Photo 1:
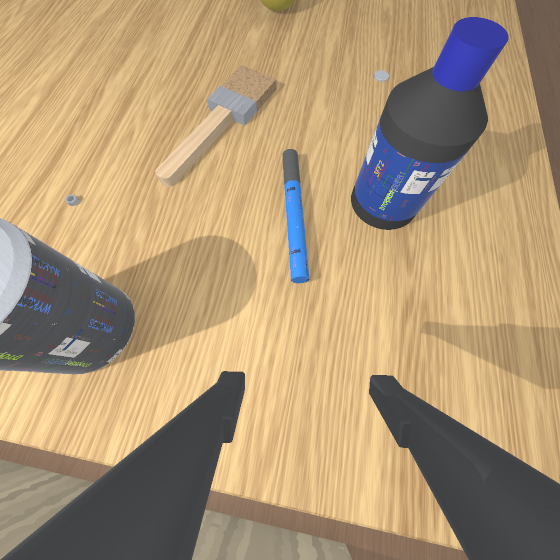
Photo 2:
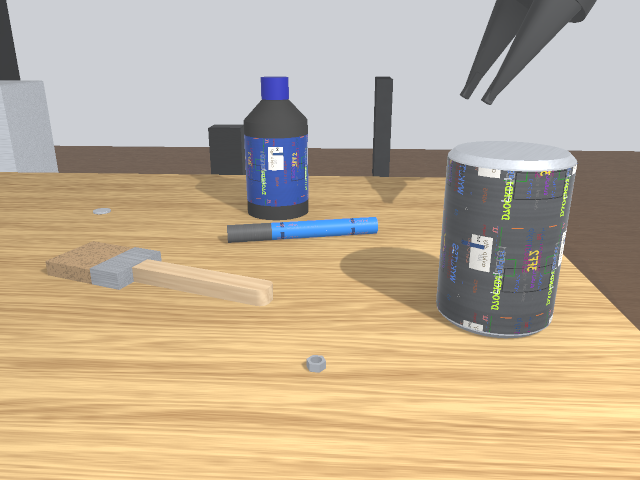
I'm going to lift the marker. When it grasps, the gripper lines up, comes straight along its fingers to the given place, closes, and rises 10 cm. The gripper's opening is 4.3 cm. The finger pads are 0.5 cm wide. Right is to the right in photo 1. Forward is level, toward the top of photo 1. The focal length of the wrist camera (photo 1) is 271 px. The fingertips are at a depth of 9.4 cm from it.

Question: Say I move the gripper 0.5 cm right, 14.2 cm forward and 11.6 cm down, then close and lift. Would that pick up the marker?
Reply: Yes.

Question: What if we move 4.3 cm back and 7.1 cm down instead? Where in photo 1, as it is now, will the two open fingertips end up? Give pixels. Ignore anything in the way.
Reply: (256, 469) and (337, 471)

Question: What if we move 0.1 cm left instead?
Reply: (242, 381) and (366, 384)

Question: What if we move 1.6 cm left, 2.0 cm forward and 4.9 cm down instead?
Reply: (226, 343) and (306, 345)

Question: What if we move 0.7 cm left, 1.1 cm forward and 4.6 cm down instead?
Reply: (243, 359) and (326, 361)
